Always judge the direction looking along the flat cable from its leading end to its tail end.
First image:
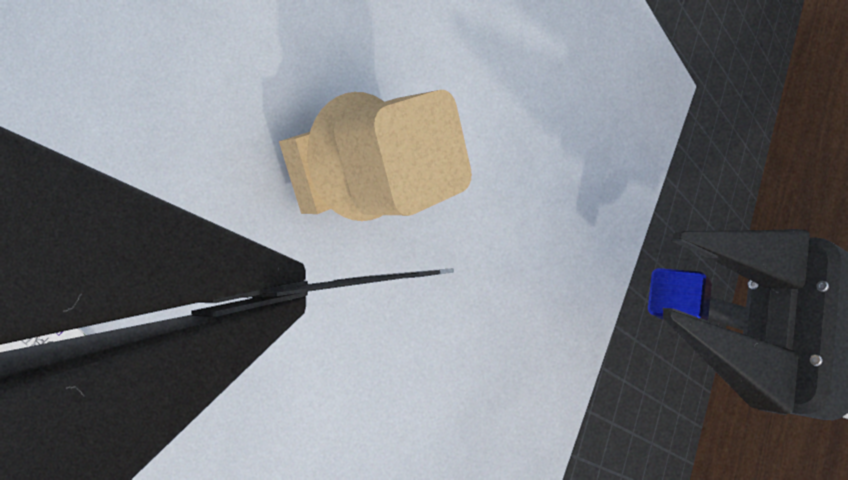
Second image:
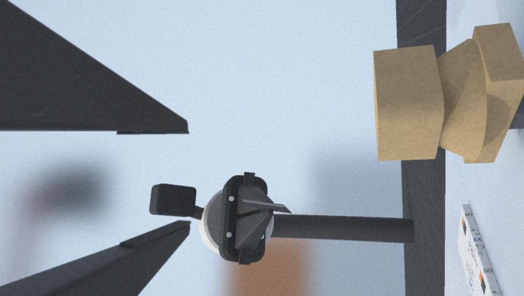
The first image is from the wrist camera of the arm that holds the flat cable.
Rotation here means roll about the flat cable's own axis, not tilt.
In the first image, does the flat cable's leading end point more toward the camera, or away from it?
Away

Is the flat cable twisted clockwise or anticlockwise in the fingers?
Clockwise

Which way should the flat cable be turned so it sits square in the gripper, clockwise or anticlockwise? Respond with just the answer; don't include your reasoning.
Anticlockwise
